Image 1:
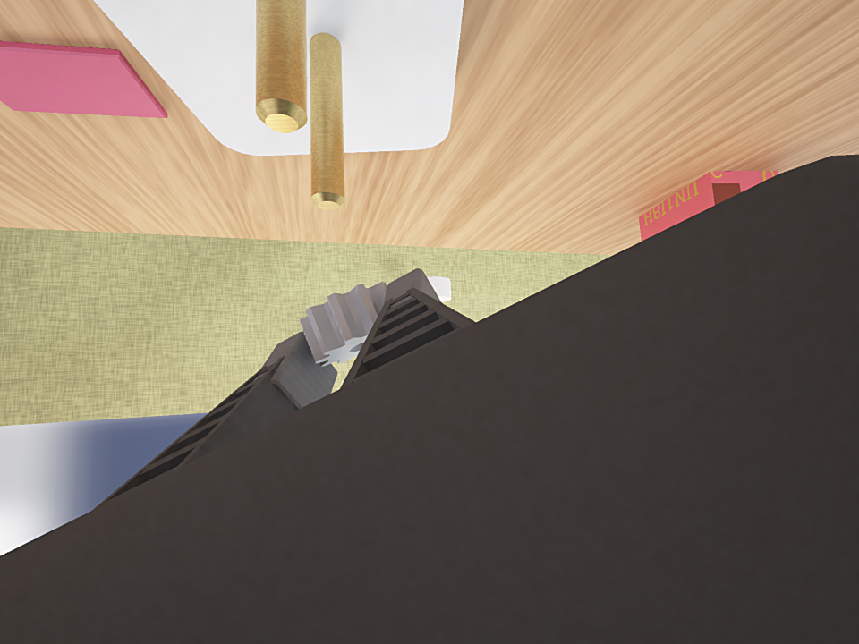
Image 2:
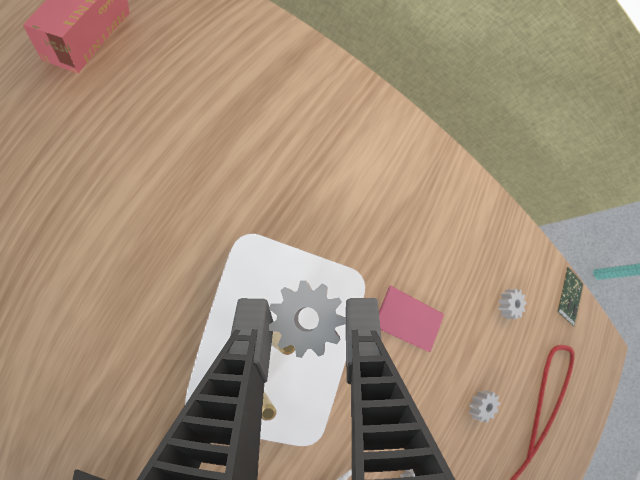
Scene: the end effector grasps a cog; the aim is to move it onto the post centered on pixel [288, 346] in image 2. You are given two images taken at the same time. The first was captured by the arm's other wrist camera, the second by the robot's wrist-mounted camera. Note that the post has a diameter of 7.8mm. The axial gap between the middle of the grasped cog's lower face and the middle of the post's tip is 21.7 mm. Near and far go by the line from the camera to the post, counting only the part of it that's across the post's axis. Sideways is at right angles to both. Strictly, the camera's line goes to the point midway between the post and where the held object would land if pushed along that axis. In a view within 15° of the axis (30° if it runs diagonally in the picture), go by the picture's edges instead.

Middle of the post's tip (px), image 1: [328, 205]
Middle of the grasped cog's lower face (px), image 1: [347, 305]
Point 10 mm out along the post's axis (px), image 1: [329, 246]
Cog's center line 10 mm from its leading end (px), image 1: [361, 340]
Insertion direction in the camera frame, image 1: [-0.05, -0.99, 0.12]
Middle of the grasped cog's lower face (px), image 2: [309, 318]
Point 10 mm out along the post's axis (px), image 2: [294, 350]
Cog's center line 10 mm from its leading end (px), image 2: [306, 319]
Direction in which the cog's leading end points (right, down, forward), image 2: [0.05, 0.19, 0.98]
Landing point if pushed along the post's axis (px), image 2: [294, 314]
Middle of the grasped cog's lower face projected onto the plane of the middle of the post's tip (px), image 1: [345, 226]
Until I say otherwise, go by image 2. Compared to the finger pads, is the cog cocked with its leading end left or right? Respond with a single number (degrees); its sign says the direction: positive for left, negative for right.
0
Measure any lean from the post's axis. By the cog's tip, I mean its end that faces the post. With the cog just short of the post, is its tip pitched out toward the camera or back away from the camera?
Back away from the camera
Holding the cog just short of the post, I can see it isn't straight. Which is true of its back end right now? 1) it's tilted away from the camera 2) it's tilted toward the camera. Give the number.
2
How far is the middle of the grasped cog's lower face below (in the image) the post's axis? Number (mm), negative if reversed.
-13
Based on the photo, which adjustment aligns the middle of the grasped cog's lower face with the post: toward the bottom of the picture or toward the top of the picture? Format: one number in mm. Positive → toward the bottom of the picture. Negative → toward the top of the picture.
13
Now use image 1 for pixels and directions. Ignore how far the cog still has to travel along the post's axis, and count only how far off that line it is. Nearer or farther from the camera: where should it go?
nearer
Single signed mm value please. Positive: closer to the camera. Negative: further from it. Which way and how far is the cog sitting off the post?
-13
